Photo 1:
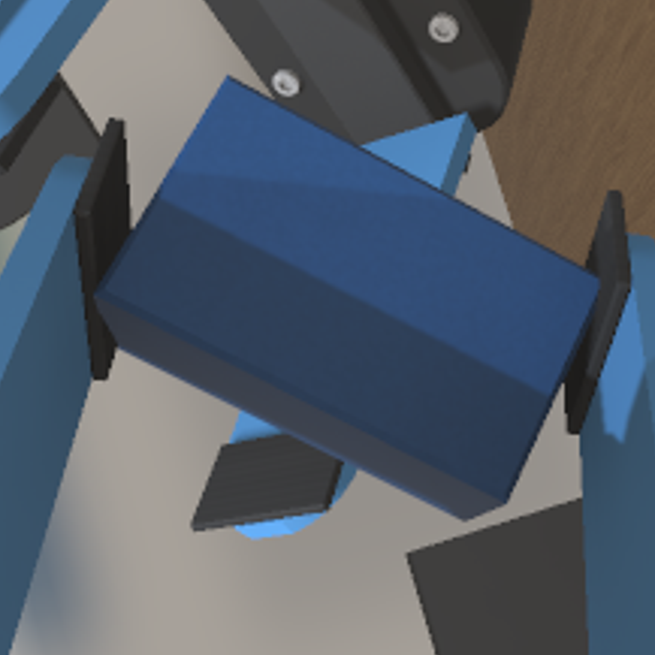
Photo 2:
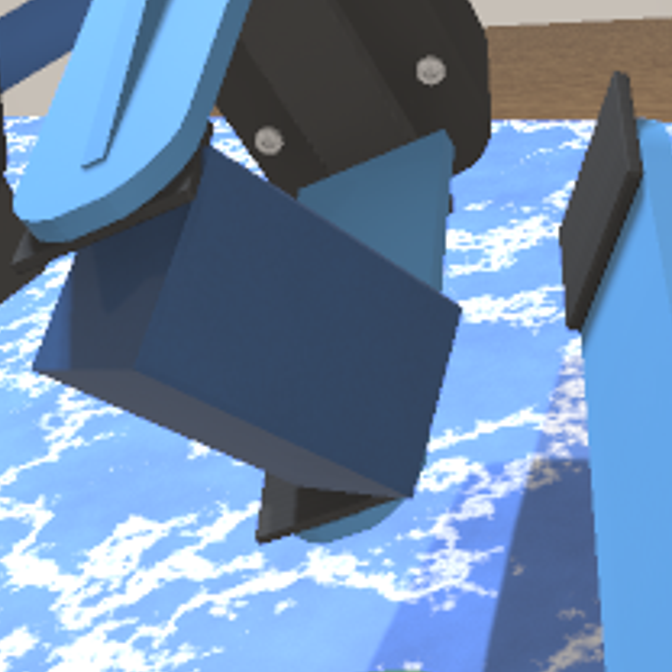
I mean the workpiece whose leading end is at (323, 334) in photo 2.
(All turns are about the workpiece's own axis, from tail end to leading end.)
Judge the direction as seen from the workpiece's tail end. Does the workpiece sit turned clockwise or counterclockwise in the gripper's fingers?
Clockwise
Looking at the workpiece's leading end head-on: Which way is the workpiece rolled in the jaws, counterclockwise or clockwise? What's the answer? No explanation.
Counterclockwise
